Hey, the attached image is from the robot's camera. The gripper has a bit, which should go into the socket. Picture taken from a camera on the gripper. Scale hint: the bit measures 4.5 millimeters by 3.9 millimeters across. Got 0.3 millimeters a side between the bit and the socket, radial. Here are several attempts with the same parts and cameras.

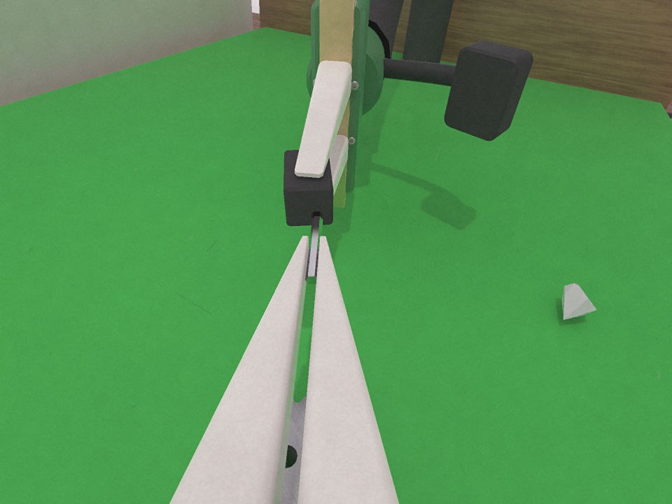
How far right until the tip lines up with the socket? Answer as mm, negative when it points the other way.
-0.1
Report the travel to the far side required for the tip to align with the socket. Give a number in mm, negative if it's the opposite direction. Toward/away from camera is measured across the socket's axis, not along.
+2.2
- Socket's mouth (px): (316, 215)
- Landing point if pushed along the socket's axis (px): (316, 211)

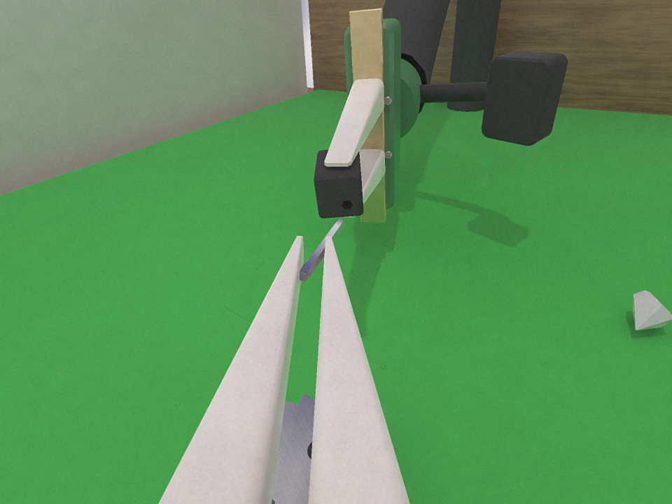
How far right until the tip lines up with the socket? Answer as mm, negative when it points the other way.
+2.7
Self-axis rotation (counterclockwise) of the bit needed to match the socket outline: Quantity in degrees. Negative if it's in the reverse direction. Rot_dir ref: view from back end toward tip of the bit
+15
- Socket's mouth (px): (347, 205)
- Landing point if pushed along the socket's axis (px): (341, 205)

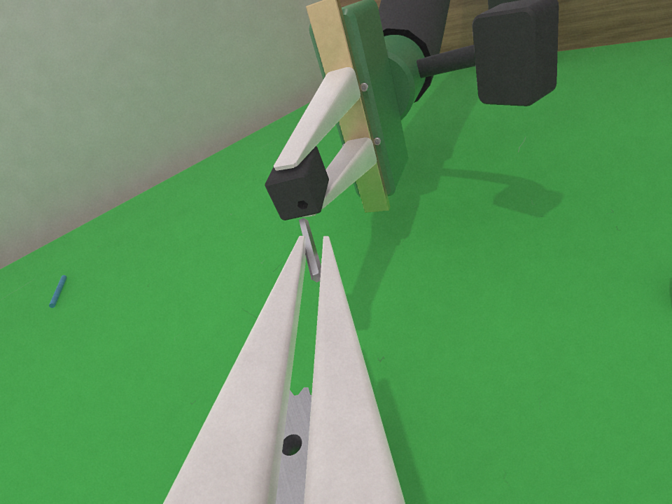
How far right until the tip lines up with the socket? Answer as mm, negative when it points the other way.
-2.3
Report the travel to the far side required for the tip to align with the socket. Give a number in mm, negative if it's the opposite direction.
+2.0
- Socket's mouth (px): (302, 205)
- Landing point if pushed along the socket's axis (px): (308, 203)

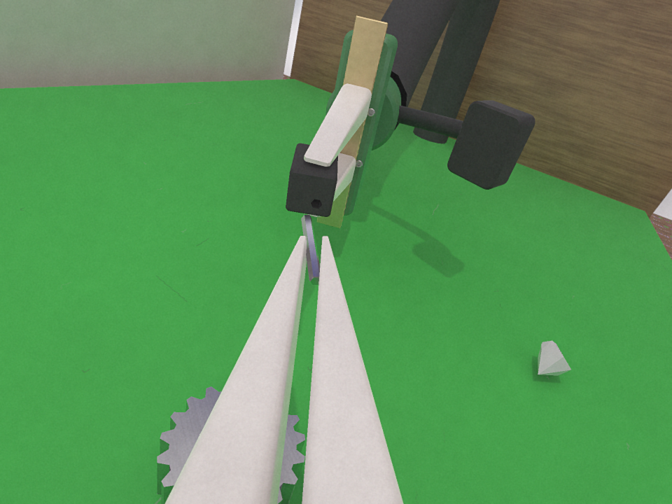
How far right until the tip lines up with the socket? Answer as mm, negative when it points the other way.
+3.4
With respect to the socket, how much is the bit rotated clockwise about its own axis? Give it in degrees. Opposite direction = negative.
-1
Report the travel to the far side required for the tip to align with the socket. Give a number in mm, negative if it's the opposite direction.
+0.1
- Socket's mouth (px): (316, 204)
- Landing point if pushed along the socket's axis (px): (308, 202)

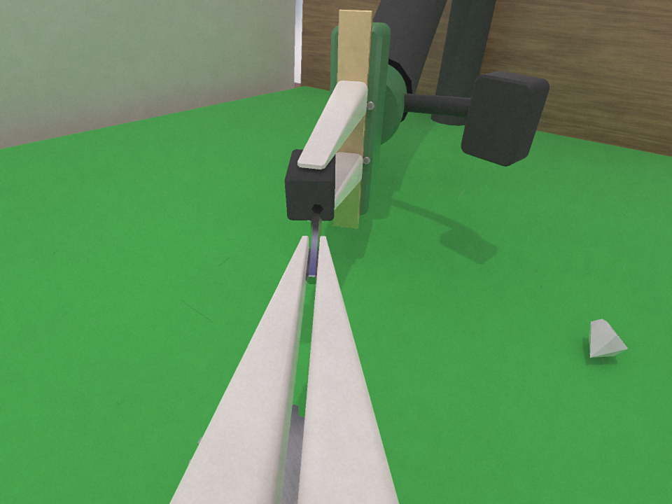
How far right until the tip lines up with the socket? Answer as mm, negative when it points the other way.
-0.2
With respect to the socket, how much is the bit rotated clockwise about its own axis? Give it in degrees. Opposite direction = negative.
0
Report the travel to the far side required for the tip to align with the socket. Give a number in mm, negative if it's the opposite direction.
-1.3
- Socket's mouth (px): (317, 209)
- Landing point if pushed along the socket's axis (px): (317, 211)

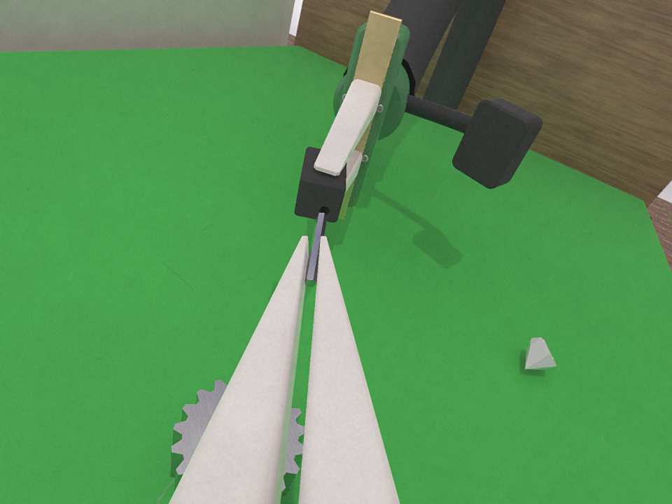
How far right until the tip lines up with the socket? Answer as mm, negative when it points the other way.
+0.8
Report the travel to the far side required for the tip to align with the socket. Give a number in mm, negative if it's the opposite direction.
+7.7
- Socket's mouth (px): (324, 210)
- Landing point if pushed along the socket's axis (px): (323, 196)

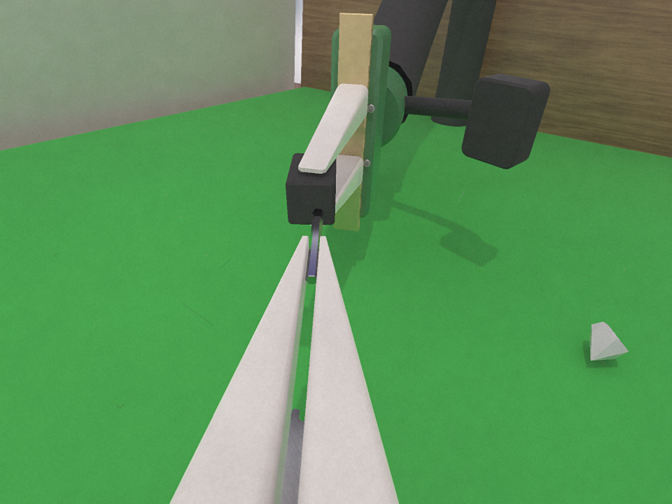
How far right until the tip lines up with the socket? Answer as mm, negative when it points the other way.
0.0
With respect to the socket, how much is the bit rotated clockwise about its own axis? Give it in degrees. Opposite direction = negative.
0
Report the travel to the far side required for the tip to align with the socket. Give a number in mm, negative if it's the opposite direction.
0.0
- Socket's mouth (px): (318, 213)
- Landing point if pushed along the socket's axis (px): (318, 213)
